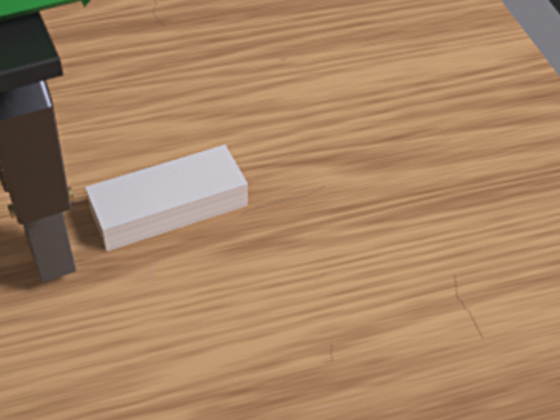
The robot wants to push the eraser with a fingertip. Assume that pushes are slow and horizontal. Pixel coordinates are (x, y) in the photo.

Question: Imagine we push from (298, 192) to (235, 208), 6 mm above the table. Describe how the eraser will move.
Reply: It slides along with almost no turn.
